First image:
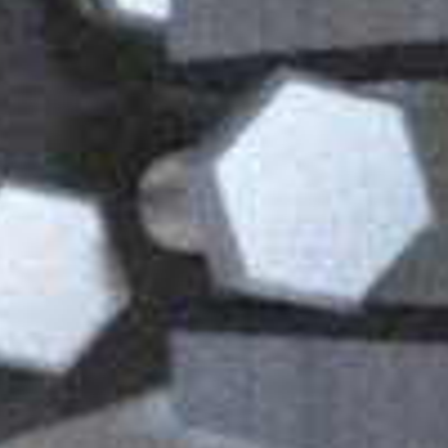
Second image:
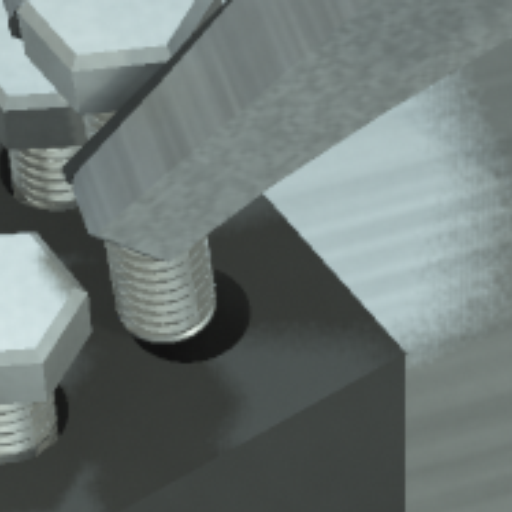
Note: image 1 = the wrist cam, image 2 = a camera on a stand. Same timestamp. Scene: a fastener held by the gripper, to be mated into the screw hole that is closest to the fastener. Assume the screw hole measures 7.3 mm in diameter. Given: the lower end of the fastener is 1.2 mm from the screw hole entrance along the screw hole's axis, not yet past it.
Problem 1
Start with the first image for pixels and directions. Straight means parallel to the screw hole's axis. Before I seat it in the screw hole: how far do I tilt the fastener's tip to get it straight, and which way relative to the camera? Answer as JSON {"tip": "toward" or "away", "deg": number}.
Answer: {"tip": "toward", "deg": 3}
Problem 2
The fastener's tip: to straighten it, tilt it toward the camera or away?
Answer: Toward, by 3°.
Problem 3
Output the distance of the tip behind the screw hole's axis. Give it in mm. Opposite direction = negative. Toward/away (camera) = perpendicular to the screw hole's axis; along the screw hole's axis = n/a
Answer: -1.2
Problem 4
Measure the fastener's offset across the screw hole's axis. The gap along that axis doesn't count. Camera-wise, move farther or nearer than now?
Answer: Farther
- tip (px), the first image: (187, 201)
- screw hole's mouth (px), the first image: (202, 202)
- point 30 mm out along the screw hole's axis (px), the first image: (410, 196)
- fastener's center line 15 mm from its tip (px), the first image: (253, 196)
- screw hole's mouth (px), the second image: (188, 313)
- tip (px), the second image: (166, 305)
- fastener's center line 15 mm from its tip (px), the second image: (139, 134)
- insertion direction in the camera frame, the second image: [0.00, 0.56, 0.83]
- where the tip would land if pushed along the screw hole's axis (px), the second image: (167, 318)
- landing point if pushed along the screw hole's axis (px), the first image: (182, 201)
